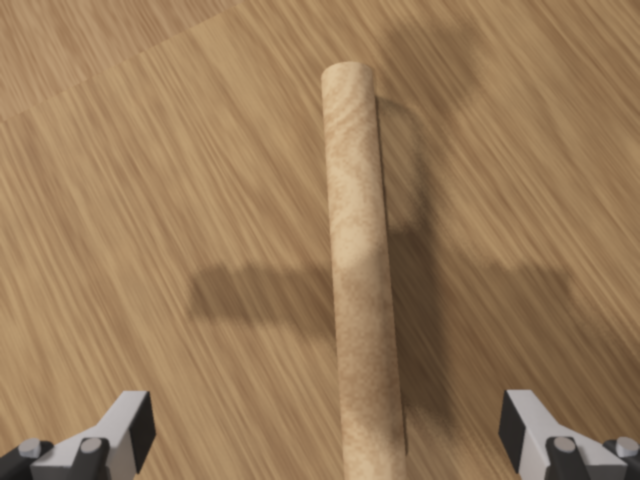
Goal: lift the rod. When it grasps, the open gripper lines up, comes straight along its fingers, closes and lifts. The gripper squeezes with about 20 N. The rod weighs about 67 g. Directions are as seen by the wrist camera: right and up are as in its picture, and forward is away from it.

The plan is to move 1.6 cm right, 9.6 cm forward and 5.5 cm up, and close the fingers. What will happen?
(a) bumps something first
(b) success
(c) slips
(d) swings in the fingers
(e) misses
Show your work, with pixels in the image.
Open fingertips: (252, 231) and (464, 229)
Their height above the table: 1.5 cm
Way in: clear.
The fingers overlap it by 2.0 cm from their tips.
Width at the pads: 2.6 cm
Once gripped, the pads press on it head-on.
Weight: about 67 g
Center of mass: (359, 257)
The pads can hold that.
Answer: b
